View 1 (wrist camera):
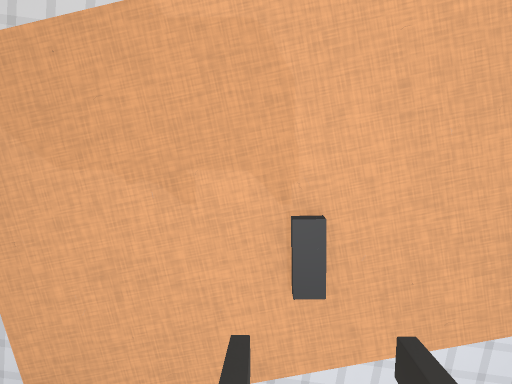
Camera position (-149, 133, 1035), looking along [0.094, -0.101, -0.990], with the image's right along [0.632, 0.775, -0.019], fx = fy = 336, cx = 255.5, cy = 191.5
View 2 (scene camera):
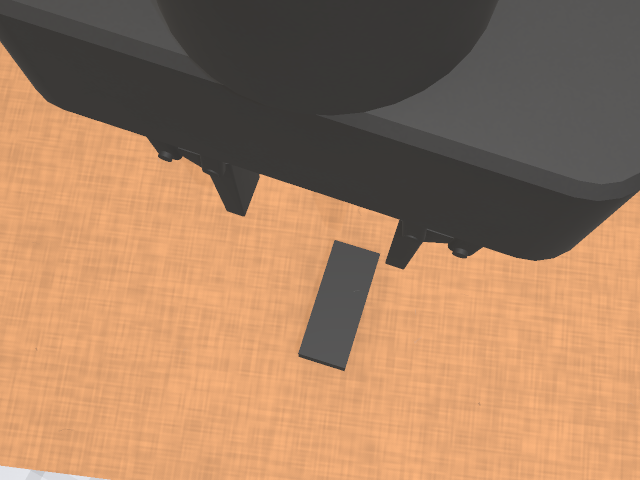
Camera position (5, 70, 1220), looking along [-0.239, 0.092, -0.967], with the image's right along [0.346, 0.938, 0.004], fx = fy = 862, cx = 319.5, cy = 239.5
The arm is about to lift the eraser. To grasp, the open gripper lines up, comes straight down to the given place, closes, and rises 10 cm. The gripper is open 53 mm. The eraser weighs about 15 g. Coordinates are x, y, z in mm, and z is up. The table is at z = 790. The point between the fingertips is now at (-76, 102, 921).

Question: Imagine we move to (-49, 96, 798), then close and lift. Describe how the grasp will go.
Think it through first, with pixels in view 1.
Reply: Open fingertips: (272, 282) and (344, 283)
Their height above the table: 8 mm
Way in: clear.
The fingers overlap it by 5 mm from their tips.
Width at the pads: 23 mm
Once gripped, the pads press on it head-on.
Weight: about 15 g
Center of mass: (308, 257), 19 mm horizontally from the middle of where it's gripped
The pads can hold that.
Answer: It's held firmly, and lifts cleanly.
